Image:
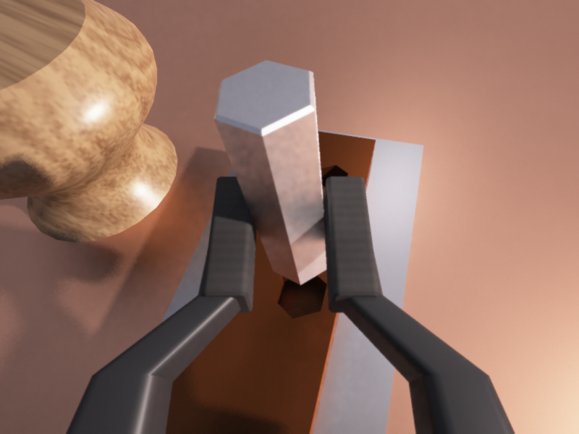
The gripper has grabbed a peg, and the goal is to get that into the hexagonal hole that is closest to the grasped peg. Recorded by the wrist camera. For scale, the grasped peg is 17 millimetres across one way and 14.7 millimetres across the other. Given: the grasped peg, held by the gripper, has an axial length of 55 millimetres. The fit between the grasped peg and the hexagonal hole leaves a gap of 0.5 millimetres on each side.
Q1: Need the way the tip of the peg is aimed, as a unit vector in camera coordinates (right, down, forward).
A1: [0.12, 0.54, 0.83]
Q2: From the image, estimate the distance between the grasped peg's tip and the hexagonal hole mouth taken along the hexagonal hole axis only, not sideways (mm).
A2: 22.3 mm
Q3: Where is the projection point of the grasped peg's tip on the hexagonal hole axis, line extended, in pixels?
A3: [295, 263]
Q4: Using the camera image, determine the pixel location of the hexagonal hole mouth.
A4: [300, 291]
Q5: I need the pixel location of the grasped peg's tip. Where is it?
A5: [300, 256]
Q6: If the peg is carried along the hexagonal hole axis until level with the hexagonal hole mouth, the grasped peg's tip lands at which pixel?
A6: [304, 285]
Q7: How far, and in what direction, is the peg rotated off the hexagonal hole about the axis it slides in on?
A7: 16 degrees counterclockwise
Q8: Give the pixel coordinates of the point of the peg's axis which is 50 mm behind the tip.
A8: [270, 118]
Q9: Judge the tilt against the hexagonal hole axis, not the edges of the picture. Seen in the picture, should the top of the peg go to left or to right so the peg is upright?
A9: right
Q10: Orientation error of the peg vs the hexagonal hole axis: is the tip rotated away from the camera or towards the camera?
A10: towards
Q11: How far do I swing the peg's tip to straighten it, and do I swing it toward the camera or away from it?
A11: 2°, away from the camera
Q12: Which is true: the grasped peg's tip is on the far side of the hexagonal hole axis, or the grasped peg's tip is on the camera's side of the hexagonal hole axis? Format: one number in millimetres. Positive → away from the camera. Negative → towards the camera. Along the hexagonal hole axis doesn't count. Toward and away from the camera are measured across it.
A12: 1.9
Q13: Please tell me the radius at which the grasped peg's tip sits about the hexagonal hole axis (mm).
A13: 2.5 mm
